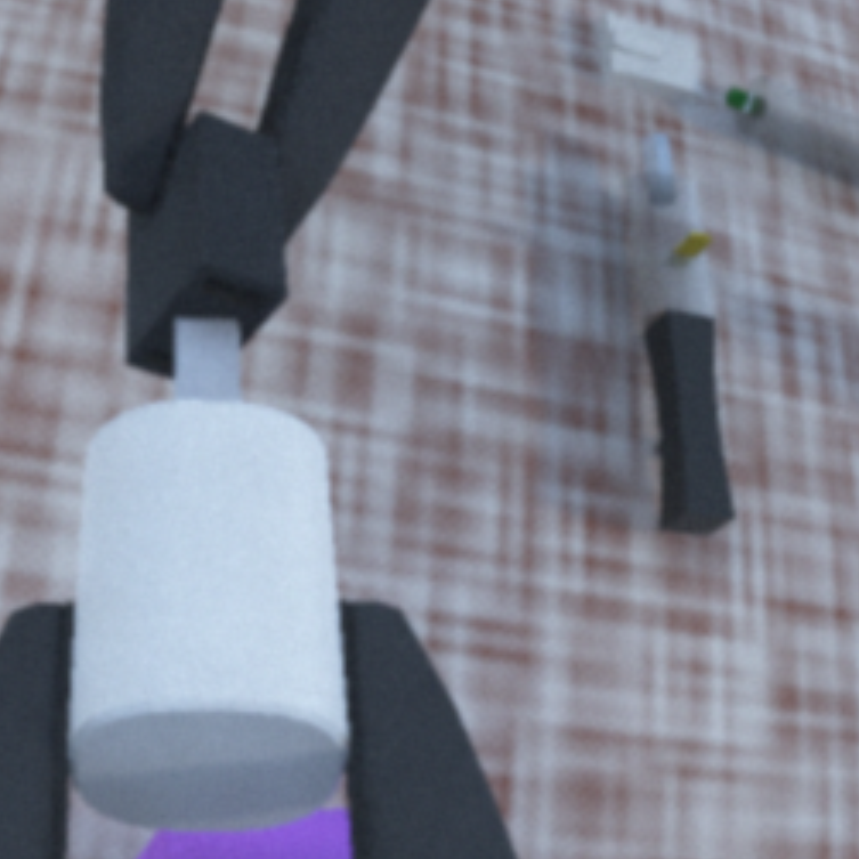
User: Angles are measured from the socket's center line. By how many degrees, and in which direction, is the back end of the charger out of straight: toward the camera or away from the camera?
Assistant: 5°, toward the camera
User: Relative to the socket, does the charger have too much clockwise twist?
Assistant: No.
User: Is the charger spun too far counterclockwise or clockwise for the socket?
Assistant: Counterclockwise
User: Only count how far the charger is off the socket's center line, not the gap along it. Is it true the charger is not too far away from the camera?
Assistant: No
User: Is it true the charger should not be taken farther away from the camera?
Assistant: Yes
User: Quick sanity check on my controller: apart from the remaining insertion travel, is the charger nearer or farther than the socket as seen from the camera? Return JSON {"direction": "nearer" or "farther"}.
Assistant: {"direction": "farther"}
